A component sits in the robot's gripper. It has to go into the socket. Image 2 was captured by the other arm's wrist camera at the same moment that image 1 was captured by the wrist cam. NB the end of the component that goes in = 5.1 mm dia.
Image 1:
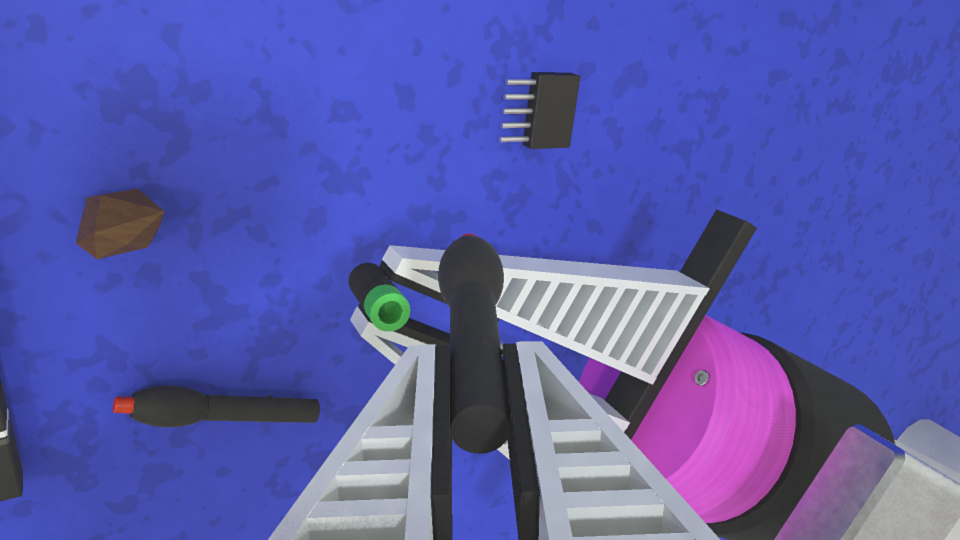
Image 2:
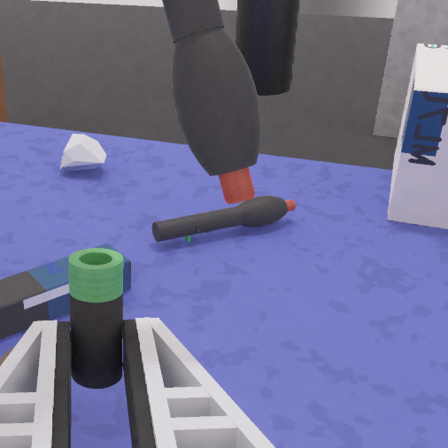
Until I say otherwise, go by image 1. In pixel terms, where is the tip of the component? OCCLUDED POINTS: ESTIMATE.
(468, 243)
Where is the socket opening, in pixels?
(390, 312)
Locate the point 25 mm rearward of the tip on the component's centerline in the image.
(472, 295)
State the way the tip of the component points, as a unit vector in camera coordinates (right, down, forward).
[-0.04, -0.43, 0.90]
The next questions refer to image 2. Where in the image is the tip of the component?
(240, 200)
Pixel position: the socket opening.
(95, 258)
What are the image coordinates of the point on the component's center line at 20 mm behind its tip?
(210, 81)
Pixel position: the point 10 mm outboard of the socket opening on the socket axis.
(95, 204)
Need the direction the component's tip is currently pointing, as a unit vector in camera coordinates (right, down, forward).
[0.27, 0.95, 0.13]
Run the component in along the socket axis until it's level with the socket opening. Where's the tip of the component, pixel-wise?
(236, 263)
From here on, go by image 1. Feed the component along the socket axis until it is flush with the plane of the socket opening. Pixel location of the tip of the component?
(451, 229)
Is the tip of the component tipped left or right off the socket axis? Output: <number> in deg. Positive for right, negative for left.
20
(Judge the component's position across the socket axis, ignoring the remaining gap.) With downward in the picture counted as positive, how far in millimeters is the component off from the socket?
-18.8 mm
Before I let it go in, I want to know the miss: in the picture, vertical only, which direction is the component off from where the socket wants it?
Up
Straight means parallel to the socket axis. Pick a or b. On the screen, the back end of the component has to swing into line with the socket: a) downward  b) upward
b
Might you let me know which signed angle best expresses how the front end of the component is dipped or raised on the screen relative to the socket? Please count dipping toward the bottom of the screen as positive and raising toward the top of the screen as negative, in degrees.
-6°
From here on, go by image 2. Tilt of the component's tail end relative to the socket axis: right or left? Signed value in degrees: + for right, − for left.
-17
